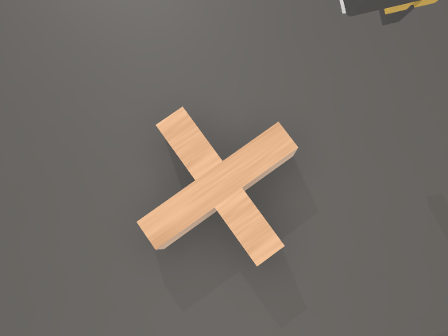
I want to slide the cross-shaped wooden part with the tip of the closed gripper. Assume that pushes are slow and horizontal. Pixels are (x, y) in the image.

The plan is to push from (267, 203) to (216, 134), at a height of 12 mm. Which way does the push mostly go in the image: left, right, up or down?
up

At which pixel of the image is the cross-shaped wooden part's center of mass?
(219, 186)

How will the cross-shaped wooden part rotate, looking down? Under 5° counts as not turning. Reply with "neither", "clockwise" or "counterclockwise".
counterclockwise
